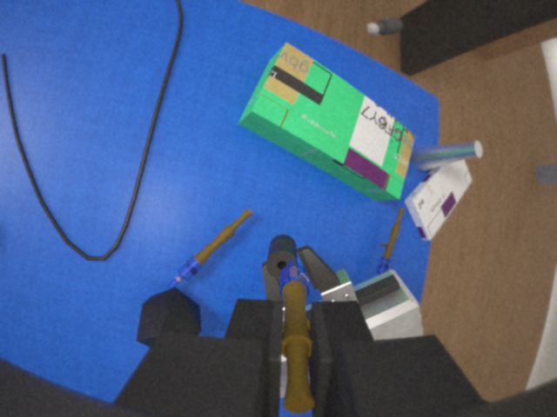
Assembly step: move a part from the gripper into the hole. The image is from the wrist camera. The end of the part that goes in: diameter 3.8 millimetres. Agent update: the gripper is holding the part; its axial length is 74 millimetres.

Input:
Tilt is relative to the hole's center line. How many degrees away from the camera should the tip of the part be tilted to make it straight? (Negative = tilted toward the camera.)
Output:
-1.6°

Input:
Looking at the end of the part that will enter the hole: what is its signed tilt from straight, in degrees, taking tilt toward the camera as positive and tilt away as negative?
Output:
-1.6°

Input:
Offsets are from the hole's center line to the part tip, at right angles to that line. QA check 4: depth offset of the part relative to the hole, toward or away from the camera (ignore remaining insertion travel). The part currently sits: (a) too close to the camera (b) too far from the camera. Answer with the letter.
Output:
a

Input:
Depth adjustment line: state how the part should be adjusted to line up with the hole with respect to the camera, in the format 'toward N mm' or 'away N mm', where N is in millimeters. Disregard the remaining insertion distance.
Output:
away 5.3 mm

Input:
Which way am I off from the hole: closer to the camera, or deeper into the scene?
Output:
Closer to the camera.

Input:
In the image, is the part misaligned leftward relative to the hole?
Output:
No

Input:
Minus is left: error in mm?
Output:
4.8 mm

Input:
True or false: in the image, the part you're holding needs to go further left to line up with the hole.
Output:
True
